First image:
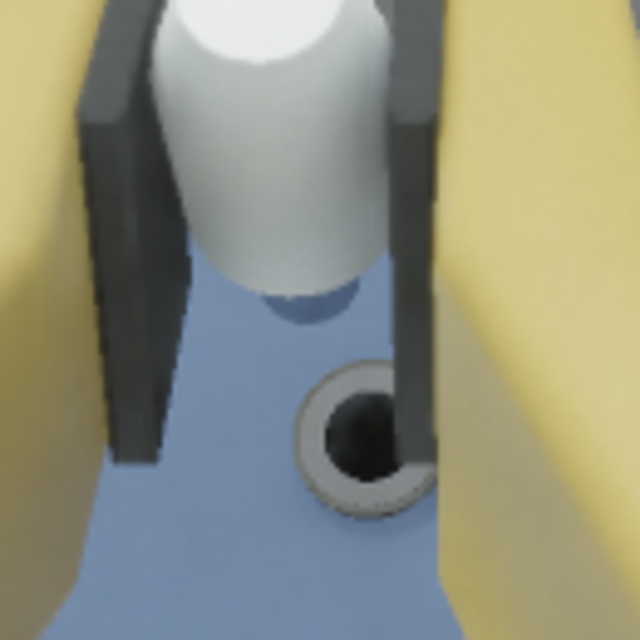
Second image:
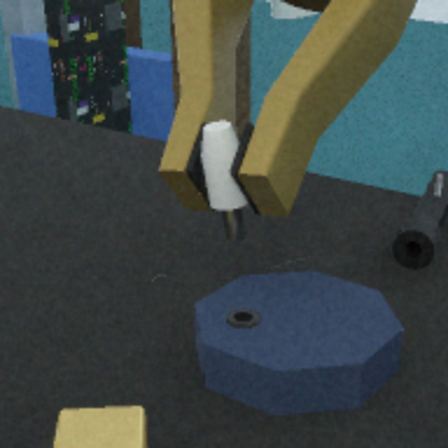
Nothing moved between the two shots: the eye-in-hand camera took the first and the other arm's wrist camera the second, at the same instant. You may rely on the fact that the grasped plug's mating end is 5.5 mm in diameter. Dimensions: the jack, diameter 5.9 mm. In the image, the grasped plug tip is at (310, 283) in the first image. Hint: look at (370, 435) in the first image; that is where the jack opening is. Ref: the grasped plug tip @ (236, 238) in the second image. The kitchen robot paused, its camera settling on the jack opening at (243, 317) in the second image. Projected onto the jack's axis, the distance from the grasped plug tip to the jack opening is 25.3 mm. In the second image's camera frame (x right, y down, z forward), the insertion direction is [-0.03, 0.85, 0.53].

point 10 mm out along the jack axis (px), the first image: (341, 395)
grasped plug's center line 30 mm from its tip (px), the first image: (262, 6)
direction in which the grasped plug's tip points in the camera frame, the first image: [0.00, 0.45, 0.89]
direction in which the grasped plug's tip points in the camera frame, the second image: [0.12, 0.82, 0.56]
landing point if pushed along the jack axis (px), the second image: (237, 319)
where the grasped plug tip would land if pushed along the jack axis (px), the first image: (386, 402)
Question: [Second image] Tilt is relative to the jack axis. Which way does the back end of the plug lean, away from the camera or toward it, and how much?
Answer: Toward the camera, 2 degrees.
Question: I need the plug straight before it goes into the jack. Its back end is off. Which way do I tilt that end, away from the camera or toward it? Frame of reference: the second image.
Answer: Away from the camera.
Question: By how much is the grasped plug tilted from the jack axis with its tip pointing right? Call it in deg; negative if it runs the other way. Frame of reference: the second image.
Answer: 9
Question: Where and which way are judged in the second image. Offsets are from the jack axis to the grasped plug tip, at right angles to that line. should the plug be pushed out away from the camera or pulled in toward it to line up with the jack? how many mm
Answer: pushed out away from the camera, 1 mm
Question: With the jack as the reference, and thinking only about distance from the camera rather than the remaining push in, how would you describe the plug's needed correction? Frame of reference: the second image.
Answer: Further from the camera
